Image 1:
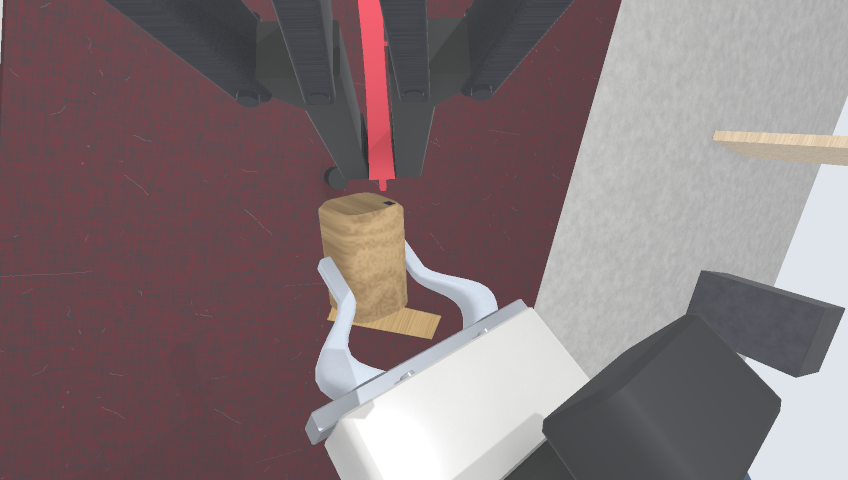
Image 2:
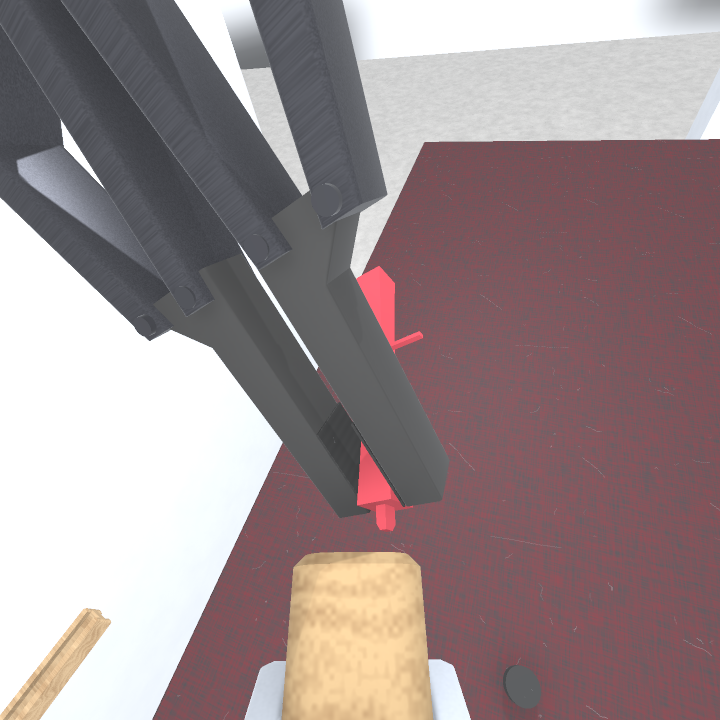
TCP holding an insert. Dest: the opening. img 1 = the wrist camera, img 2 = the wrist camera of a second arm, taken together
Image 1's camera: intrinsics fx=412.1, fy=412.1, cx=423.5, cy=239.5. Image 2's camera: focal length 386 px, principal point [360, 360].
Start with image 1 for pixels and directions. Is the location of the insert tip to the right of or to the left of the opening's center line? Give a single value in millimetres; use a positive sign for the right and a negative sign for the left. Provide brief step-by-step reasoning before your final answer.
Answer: Tip at [383, 190], opening at [389, 203]
Gap along the axis ≈ 5.0 mm
Pushed straight in, it lands at [384, 202]
Its miss has a component of 4.7 px to the left
Scale that way ≈ 2.7 px/mm
Offset = 4.7 / 2.7 = 1.7 mm
=> -1.7

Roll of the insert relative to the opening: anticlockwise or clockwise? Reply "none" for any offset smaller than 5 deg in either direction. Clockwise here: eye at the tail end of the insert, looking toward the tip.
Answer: Clockwise

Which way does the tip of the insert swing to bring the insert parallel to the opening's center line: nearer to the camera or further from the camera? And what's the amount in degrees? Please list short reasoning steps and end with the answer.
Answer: If it were straight, the insert would be seen about 75° from end-on
It's seen about 75° from end-on
Its tail end leans 75 - 75 = 0°
=> 0 deg

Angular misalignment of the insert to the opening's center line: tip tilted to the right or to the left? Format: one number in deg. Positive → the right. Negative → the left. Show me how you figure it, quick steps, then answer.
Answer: Tip at [383, 190]
50 mm back along its center line: [373, 38]
If it were straight, that would be at [373, 38]
The difference has a component of 0.4 px to the left
At about 3.13 px/mm, that's 0.4 / 3.13 = 0.1 mm
Its tail end leans asin(0.1 / 50) = 0° that way
=> 0
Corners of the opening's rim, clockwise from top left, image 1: [382, 202], [388, 201], [396, 203], [389, 205]
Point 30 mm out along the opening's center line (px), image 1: [384, 119]
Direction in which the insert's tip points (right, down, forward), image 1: [0.03, 0.93, 0.38]
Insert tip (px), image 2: [386, 530]
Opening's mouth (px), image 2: [393, 554]
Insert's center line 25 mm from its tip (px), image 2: [381, 426]
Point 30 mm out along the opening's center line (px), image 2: [386, 423]
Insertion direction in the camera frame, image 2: [0.01, 0.83, -0.56]
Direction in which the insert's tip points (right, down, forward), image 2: [0.01, 0.83, -0.56]
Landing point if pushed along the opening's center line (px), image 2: [387, 555]

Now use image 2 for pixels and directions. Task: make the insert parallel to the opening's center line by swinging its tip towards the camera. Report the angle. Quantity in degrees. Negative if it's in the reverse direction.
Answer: 0
